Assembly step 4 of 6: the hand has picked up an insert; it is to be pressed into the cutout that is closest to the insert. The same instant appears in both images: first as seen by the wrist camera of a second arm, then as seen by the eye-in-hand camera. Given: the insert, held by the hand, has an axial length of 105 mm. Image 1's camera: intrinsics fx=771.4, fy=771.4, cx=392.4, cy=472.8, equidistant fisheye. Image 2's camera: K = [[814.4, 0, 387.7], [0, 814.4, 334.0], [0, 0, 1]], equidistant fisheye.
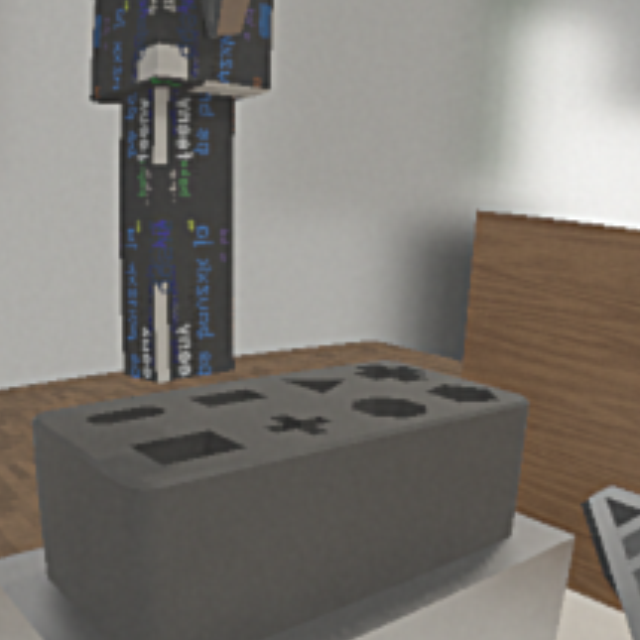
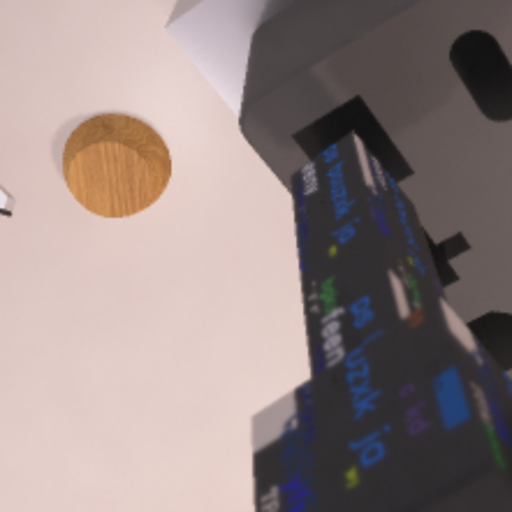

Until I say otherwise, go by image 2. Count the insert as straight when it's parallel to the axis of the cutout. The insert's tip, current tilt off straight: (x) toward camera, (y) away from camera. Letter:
y
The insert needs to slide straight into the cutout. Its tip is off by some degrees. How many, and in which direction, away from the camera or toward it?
2 degrees, away from the camera.
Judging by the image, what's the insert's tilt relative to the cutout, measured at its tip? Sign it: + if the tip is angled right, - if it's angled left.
-3°
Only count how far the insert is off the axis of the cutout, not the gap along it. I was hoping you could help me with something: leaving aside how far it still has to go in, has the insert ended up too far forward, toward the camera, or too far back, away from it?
forward
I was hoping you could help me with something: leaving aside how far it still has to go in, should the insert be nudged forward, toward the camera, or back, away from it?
back
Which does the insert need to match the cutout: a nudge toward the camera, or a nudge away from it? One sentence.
It needs a nudge away from the camera.
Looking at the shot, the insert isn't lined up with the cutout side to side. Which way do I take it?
Right
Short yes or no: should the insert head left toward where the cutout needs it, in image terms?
No
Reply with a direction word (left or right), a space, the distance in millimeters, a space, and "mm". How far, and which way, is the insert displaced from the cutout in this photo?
left 1.2 mm
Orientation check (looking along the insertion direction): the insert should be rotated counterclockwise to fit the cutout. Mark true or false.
False
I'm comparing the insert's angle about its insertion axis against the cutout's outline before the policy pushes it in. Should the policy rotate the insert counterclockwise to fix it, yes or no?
No.
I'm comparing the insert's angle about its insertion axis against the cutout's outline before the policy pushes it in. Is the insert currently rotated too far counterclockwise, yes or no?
Yes.
